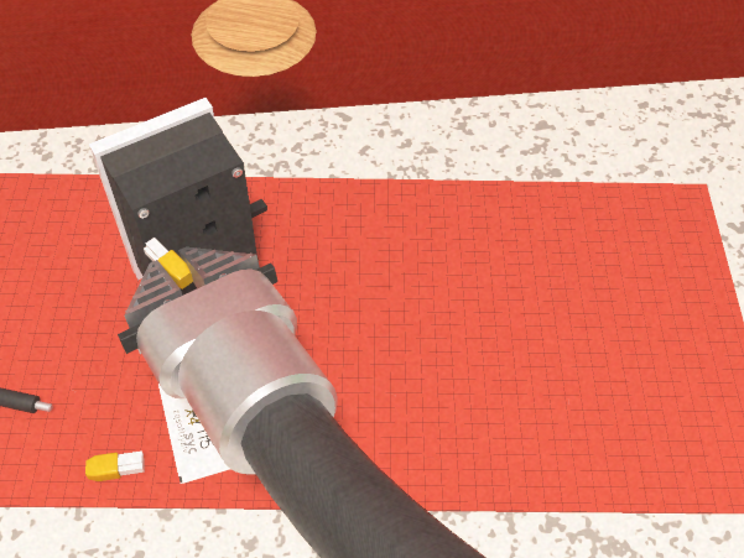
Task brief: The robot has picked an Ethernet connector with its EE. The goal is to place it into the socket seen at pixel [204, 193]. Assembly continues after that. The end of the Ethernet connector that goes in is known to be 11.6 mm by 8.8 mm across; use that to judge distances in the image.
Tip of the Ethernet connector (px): [151, 245]
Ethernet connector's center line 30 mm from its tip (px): [181, 275]
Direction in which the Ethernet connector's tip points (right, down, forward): [-0.69, -0.60, 0.40]
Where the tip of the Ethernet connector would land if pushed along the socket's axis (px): [147, 238]
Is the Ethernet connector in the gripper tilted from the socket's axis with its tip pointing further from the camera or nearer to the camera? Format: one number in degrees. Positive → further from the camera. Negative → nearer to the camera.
-3
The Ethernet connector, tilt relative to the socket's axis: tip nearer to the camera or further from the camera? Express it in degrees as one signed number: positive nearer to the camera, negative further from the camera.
3
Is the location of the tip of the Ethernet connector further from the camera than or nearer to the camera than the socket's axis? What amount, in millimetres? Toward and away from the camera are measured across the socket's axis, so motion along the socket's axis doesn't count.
Further, 9.7 mm
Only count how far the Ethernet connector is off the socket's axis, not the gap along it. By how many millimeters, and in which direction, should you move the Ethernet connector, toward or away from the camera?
9.7 mm toward the camera
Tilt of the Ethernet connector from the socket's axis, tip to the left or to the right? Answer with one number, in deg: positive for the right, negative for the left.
-12
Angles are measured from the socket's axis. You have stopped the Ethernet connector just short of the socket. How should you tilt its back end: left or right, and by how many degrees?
Left, 12°
